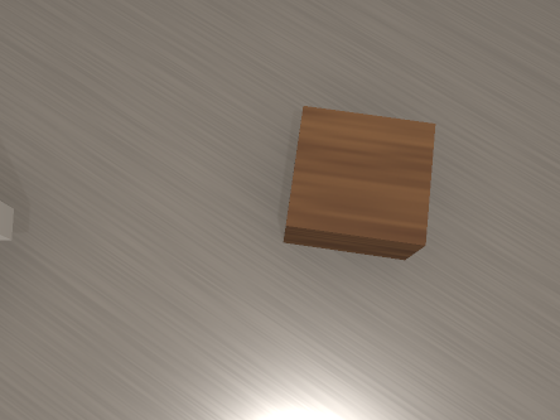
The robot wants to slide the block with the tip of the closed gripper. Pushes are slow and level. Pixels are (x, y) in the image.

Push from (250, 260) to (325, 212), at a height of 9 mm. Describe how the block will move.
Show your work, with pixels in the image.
In the image, it goes mostly right.
The center of mass is at (356, 185). Projected to the push's height, it's at (354, 189).
The push's line passes through the center of mass.
Pushing right, through the center of mass, slides it with almost no turn.
Answer: It slides along with almost no turn.
